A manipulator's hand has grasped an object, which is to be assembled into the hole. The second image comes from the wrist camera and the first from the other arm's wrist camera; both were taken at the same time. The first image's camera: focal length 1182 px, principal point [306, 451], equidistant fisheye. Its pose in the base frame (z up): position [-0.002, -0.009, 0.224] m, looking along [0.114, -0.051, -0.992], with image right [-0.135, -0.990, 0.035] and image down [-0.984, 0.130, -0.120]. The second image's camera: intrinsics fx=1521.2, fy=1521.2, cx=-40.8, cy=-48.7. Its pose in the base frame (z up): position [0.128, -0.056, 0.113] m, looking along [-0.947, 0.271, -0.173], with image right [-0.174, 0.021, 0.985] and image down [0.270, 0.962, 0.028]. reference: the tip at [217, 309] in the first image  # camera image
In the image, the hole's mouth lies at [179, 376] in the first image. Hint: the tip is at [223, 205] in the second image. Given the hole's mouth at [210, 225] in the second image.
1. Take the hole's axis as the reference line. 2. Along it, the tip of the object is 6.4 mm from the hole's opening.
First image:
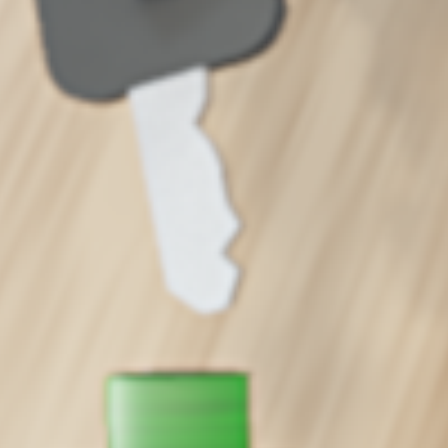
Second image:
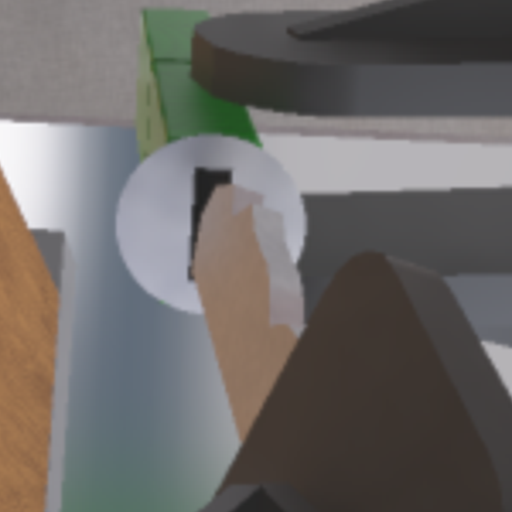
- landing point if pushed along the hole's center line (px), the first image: [219, 375]
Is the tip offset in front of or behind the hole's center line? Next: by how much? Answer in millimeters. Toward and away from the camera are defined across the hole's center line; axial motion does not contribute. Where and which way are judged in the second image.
in front, 3.6 mm
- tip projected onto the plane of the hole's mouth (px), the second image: [215, 177]
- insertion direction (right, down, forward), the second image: [0.08, -0.17, 0.98]
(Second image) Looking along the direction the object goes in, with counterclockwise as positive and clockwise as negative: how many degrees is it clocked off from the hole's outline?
-19.8°
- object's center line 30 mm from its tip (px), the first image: [159, 17]
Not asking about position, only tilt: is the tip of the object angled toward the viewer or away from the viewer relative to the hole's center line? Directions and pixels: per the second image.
toward
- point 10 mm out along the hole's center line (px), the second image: [222, 274]
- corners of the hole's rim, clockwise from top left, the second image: [193, 167], [232, 169], [226, 282], [187, 280]
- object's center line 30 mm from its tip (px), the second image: [319, 485]
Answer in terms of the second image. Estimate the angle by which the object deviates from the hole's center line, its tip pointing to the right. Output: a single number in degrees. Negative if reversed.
-1.9
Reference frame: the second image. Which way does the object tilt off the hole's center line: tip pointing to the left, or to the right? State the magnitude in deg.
left, 1.9 degrees
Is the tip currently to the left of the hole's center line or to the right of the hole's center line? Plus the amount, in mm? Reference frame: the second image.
right, 1.3 mm
